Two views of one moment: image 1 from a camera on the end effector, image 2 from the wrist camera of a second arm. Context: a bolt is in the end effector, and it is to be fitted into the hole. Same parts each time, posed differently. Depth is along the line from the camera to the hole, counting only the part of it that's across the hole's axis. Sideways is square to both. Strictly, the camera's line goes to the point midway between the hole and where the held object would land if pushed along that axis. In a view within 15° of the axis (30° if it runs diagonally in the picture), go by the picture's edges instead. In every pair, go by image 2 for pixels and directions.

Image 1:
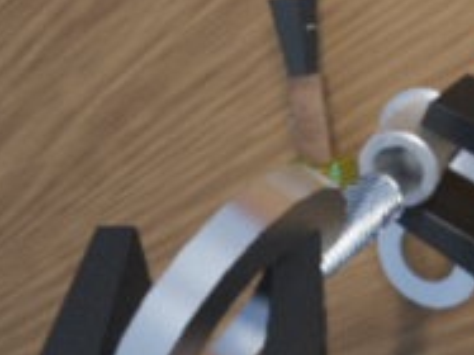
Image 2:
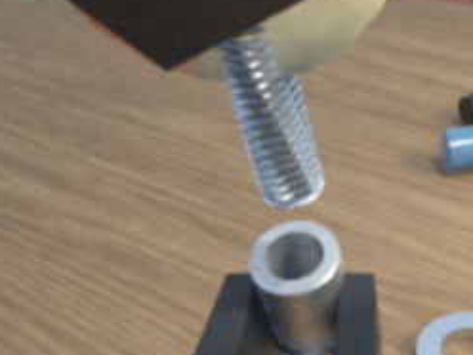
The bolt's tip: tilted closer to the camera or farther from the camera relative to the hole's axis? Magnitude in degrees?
13° closer

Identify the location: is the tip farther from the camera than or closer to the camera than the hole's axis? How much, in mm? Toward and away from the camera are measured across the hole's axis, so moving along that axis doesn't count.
1.0 mm closer

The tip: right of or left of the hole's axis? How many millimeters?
2.8 mm right
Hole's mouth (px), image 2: (294, 255)
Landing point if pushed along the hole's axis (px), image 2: (311, 255)

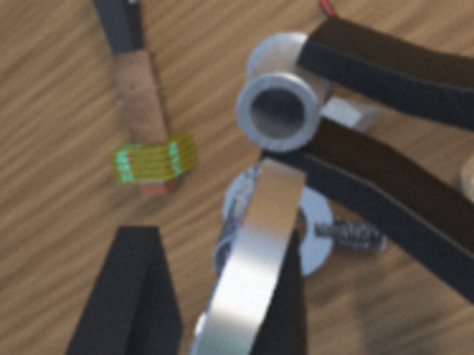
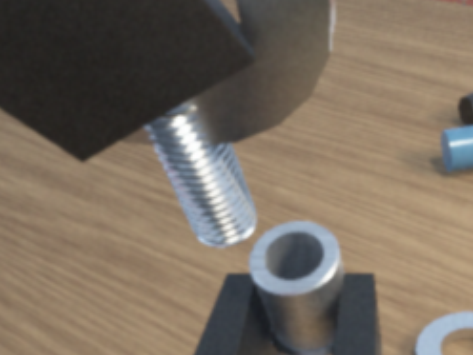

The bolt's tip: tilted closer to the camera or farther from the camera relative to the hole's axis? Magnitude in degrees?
0°

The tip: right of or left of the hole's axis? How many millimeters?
8.6 mm left
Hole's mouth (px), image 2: (294, 255)
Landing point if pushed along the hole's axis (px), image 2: (245, 269)

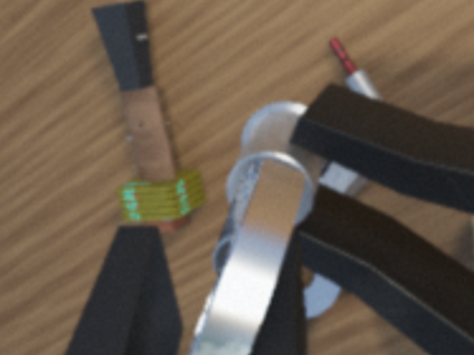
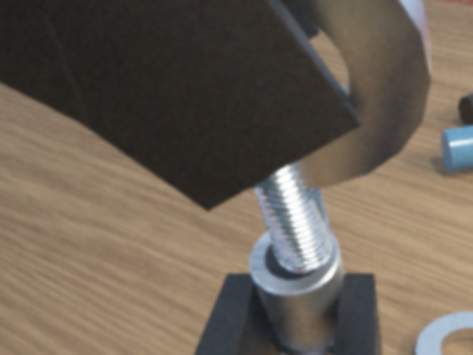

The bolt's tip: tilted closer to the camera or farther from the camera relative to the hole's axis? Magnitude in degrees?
2° farther

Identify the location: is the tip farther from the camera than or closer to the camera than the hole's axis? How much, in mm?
0.0 mm

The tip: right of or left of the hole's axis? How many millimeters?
2.0 mm right
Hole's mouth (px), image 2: (294, 255)
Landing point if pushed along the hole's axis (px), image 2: (305, 252)
